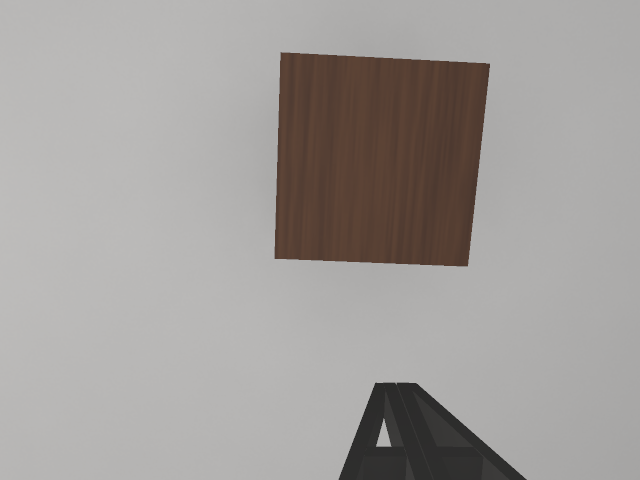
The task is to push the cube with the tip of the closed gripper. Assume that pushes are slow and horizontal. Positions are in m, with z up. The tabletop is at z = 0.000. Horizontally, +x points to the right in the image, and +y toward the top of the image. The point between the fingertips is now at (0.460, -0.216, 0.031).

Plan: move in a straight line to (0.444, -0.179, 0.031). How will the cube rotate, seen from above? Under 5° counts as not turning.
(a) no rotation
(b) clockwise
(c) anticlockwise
b

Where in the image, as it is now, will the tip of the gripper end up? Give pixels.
(319, 221)

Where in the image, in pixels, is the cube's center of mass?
(366, 161)
